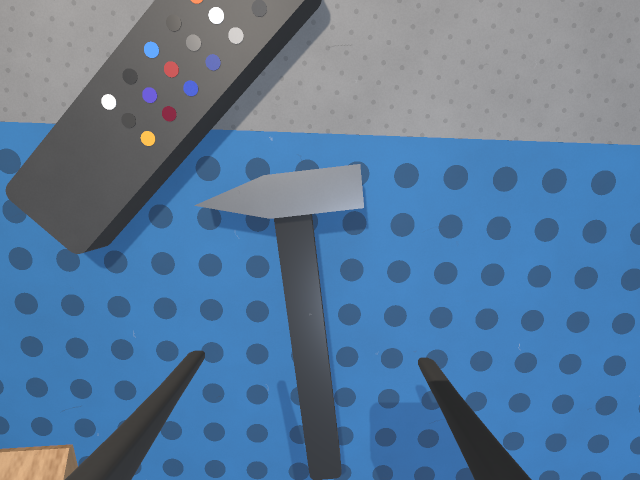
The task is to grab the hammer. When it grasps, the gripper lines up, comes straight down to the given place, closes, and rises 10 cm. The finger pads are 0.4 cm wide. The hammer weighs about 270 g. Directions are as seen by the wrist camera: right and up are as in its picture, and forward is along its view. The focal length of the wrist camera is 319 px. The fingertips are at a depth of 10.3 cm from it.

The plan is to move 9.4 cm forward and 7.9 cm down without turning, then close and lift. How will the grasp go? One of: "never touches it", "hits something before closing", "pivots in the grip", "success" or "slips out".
pivots in the grip

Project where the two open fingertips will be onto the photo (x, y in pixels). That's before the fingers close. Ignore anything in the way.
(260, 427) and (372, 430)

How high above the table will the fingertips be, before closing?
0.6 cm
